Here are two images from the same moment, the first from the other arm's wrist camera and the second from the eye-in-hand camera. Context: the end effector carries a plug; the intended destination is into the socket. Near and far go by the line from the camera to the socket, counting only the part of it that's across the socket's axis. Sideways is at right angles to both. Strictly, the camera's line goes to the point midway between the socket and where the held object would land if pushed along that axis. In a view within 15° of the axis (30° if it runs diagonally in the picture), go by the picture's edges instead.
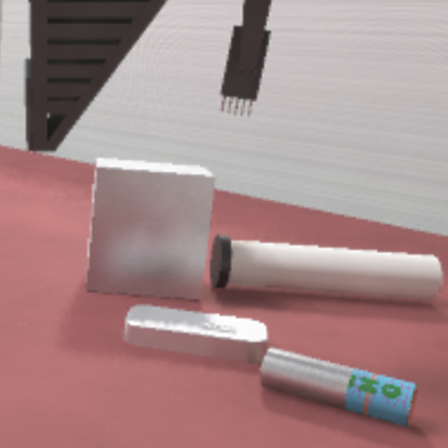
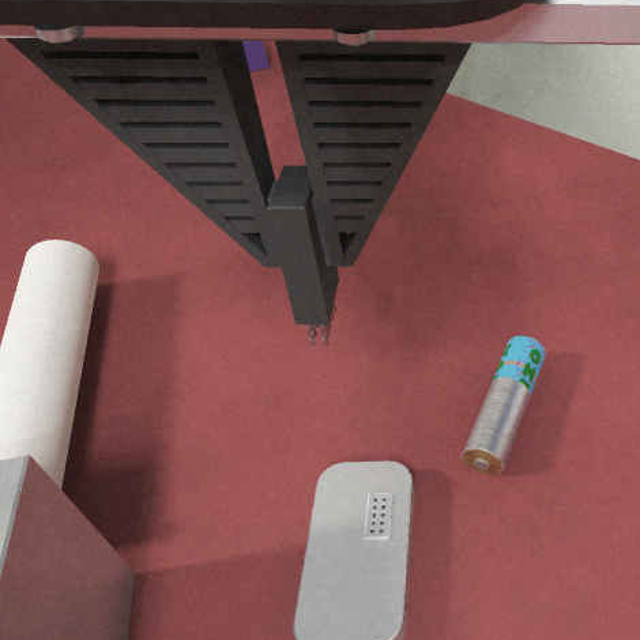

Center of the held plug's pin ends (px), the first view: (234, 114)
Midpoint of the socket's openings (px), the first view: (218, 326)
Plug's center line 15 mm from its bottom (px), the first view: (243, 74)
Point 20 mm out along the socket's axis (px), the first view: (224, 278)
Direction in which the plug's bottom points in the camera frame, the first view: [-0.16, 0.96, 0.23]
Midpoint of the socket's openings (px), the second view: (378, 514)
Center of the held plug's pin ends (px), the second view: (323, 326)
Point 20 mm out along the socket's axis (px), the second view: (369, 478)
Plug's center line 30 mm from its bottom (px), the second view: (295, 196)
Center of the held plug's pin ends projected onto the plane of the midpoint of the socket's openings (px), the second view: (377, 526)
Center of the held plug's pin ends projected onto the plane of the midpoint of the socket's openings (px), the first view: (208, 325)

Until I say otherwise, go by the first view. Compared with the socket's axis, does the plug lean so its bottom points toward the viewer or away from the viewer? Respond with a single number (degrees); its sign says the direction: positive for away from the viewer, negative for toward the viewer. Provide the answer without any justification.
1

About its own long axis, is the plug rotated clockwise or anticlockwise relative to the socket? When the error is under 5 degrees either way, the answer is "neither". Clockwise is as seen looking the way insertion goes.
neither

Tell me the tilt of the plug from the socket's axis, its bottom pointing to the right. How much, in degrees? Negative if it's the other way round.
-5

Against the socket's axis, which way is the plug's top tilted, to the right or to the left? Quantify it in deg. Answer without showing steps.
Right, 5 degrees

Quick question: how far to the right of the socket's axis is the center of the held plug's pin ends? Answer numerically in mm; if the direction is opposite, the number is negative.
-3.9

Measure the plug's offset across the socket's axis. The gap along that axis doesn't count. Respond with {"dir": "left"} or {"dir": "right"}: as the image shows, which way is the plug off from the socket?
{"dir": "left"}
